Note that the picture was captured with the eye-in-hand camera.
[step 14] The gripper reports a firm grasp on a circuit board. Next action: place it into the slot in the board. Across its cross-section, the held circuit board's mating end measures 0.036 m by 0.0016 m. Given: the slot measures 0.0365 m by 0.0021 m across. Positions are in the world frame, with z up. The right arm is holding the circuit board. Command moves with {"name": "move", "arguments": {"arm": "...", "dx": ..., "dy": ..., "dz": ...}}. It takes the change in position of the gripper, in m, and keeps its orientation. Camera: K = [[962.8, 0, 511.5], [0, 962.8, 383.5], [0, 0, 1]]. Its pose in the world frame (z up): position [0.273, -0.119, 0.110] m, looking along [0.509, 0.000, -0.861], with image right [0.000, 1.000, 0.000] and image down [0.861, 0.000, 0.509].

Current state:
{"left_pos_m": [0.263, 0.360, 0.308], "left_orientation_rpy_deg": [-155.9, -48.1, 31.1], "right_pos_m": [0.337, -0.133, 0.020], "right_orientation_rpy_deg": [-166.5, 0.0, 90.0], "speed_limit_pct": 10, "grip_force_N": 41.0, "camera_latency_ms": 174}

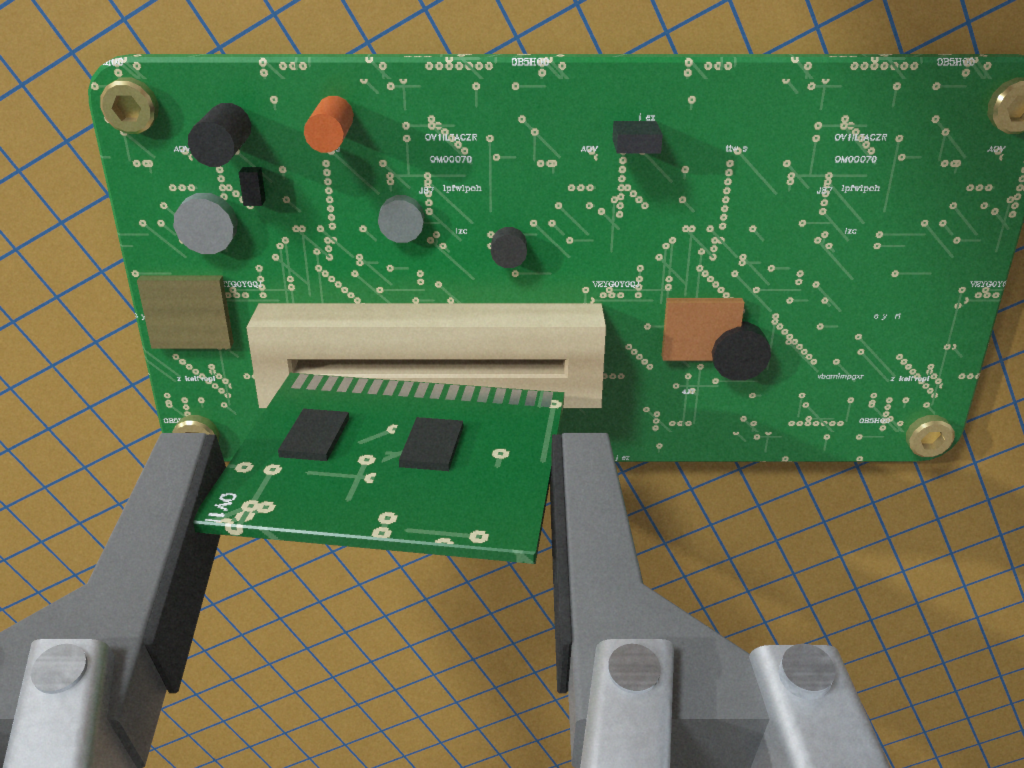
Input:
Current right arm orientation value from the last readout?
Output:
[-166.5, 0.0, 90.0]
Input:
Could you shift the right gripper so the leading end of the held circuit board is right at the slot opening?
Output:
{"name": "move", "arguments": {"arm": "right", "dx": 0.000, "dy": 0.000, "dz": -0.005}}
